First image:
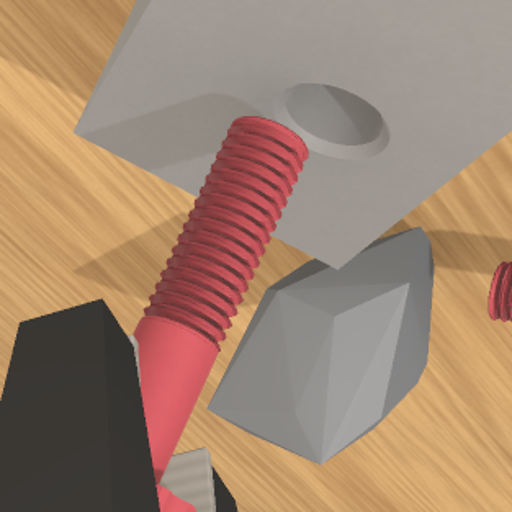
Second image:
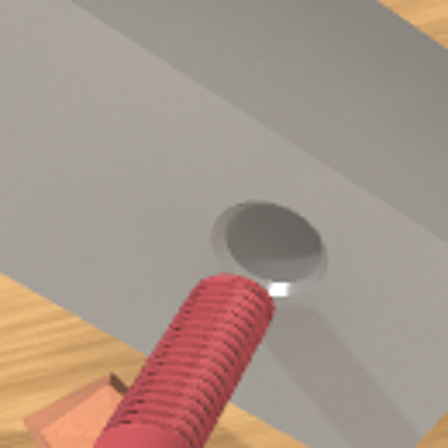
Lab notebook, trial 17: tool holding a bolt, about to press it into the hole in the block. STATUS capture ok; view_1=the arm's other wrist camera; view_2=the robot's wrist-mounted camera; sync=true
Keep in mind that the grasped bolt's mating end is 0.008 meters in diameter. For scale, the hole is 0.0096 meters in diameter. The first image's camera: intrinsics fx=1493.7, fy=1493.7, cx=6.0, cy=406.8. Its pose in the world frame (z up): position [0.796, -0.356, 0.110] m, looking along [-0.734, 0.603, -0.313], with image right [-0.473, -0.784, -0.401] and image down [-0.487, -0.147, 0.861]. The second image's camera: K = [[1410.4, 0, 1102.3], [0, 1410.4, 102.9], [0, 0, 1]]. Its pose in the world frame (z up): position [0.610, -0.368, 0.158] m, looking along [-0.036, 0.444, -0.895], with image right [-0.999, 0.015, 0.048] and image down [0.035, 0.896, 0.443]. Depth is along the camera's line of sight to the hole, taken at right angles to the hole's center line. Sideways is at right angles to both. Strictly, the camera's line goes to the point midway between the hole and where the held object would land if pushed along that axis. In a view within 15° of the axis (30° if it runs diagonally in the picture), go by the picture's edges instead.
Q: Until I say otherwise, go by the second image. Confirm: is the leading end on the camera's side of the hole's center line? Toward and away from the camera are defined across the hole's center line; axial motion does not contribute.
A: No
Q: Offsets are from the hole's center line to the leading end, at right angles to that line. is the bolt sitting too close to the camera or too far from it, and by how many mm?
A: too far from the camera, 4.5 mm
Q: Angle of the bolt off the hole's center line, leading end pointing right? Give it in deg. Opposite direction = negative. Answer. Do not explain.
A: -8
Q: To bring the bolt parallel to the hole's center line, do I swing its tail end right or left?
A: Left
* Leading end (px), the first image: (270, 137)
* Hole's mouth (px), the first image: (330, 122)
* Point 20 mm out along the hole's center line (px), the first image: (256, 300)
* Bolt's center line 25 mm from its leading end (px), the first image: (161, 373)
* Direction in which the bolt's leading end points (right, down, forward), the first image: [0.43, -0.89, 0.18]
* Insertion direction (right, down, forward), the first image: [0.40, -0.86, 0.31]
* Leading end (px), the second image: (233, 302)
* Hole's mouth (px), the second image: (269, 249)
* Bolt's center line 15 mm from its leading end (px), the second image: (173, 406)
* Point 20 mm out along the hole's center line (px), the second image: (163, 368)
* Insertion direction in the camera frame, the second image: [-0.05, -0.44, 0.90]
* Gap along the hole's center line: 4.0 mm
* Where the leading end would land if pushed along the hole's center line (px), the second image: (253, 280)
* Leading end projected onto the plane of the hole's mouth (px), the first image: (285, 103)
